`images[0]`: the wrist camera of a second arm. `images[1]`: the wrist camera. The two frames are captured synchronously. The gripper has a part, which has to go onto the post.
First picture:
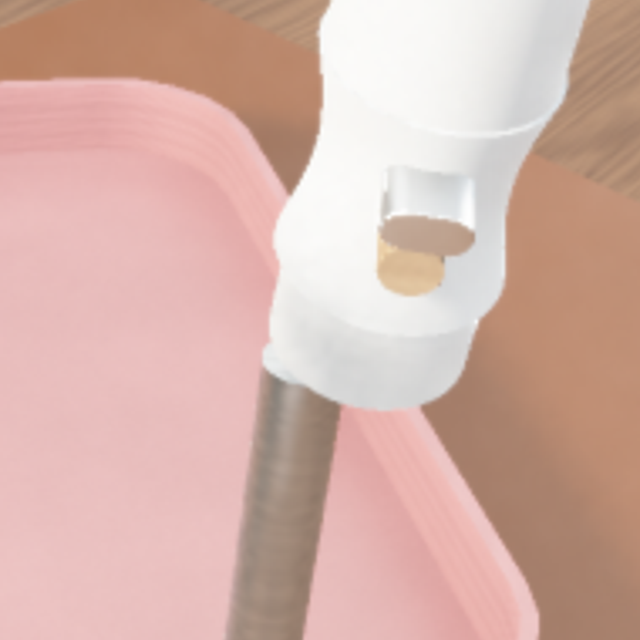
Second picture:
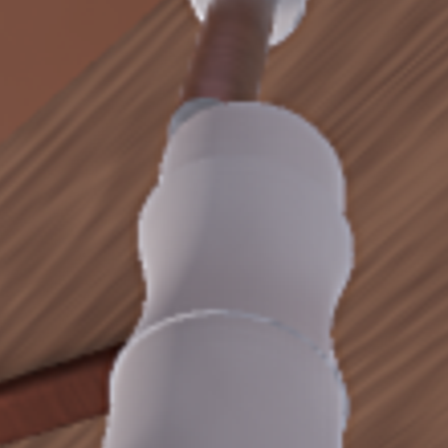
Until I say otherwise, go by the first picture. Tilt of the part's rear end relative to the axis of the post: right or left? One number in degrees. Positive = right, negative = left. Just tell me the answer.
4

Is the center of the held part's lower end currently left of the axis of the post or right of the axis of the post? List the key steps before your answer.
Leading end at (367, 338), post at (305, 360)
Gap along the axis ≈ 3.7 mm
Pushed straight on, it lands at (361, 376)
Its miss has a component of 57.6 px right
Scale that way ≈ 12.18 px/mm
Offset = 57.6 / 12.18 = 4.7 mm
Answer: Right

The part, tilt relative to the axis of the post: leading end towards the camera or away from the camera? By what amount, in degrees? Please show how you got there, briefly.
Leading end at (367, 338)
30 mm back along its center line: (446, 46)
If it were straight, that would be at (424, 4)
The difference has a component of 30.6 px towards the camera
At about 5.69 px/mm, that's 30.6 / 5.69 = 5.4 mm
Its rear end leans asin(5.4 / 30) = 10° that way, so its leading end points away from the camera
Answer: Away, 10°

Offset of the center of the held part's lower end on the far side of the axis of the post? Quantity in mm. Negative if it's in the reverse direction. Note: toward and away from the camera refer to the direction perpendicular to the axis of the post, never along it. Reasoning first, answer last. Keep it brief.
The first picture: leading end at (367, 338), post at (305, 360)
The second picture: leading end at (253, 182), post at (209, 137)
Let g be the gap along the axis, d the offset away from the first picture's camera, and s the offset to the right in the first picture
s ≈ 4.7 mm
In the first picture it looks 2.5 mm out along the axis: 0.83 g + 0.56 d - 0.01 s = 2.5
In the second picture it looks 2.4 mm out along the axis: 0.39 g - 0.92 d + 0.01 s = 2.4
Solving: g = 3.7 mm, d = -1.0 mm
Answer: -1.0

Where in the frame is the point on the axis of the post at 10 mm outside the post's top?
(321, 258)

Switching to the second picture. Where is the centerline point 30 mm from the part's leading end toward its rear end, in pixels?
(228, 411)

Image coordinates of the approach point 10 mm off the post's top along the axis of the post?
(197, 183)

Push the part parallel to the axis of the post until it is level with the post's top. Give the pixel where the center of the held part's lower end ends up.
(256, 165)
